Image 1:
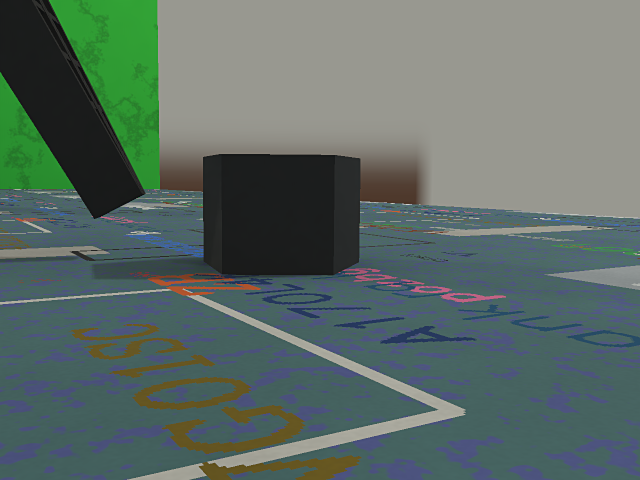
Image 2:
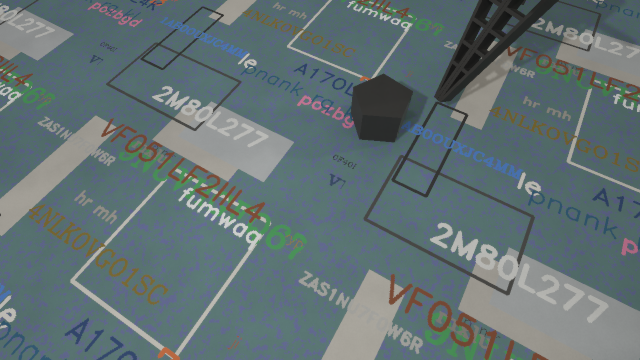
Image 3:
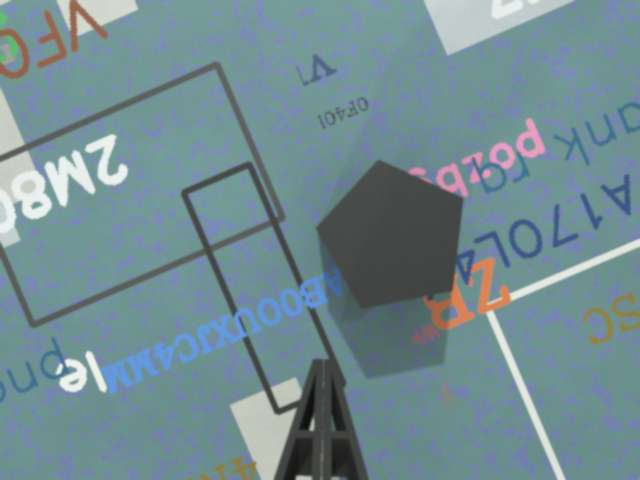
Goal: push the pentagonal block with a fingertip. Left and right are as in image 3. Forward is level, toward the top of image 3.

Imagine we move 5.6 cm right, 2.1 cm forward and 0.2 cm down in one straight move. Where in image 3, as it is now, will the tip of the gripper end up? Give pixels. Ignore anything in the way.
[490, 314]

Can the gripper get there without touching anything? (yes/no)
yes
